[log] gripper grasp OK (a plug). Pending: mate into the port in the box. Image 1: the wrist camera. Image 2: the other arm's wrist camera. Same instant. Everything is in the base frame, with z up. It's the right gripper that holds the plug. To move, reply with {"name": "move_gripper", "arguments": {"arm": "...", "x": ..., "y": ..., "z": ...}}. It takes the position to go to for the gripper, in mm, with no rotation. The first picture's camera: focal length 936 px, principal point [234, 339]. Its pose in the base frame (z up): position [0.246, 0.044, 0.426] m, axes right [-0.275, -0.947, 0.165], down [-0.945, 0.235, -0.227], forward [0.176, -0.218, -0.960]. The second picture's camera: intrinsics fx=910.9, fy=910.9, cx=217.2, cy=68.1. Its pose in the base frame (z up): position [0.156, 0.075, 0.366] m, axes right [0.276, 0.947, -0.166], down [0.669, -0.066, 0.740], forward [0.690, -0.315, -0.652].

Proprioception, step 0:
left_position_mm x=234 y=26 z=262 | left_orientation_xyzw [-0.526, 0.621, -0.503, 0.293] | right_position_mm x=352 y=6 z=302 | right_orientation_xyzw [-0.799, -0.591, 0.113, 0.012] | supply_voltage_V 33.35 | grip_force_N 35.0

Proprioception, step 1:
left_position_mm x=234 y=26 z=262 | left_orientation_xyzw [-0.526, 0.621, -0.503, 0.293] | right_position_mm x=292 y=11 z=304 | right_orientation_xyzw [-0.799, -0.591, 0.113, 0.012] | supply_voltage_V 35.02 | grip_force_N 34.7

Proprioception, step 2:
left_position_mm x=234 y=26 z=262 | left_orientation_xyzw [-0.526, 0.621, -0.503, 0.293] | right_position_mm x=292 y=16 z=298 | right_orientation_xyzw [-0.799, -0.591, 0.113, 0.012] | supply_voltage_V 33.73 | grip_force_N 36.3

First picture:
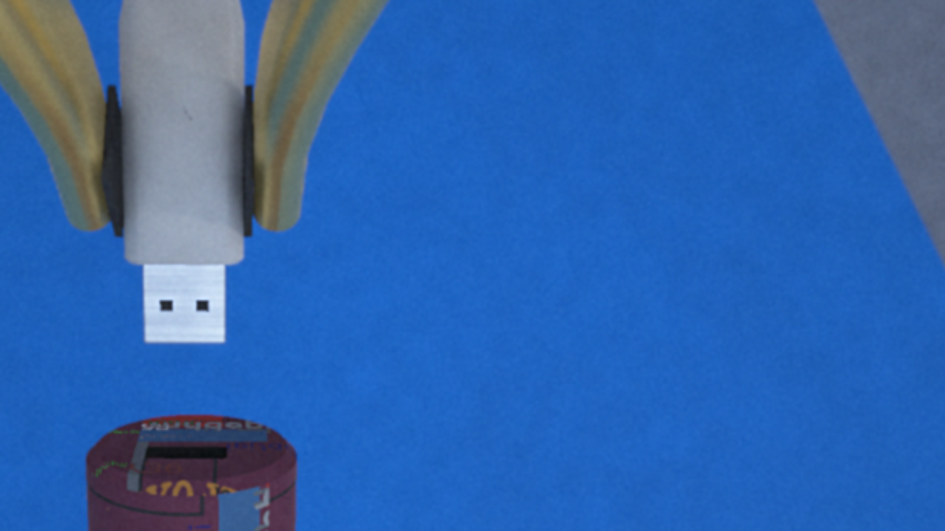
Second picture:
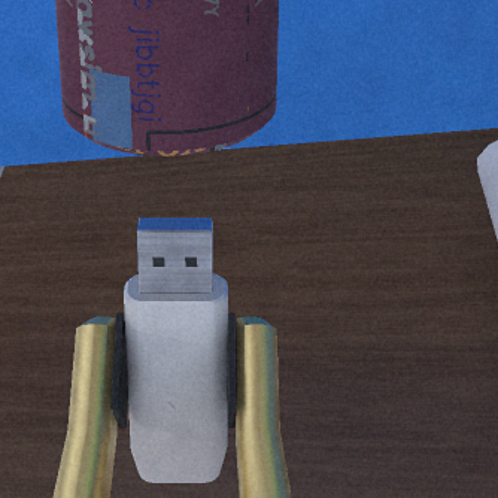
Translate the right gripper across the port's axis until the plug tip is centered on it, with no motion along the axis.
{"name": "move_gripper", "arguments": {"arm": "right", "x": 292, "y": 16, "z": 298}}
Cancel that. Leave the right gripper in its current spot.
{"name": "move_gripper", "arguments": {"arm": "right", "x": 292, "y": 16, "z": 298}}
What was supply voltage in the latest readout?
33.73 V
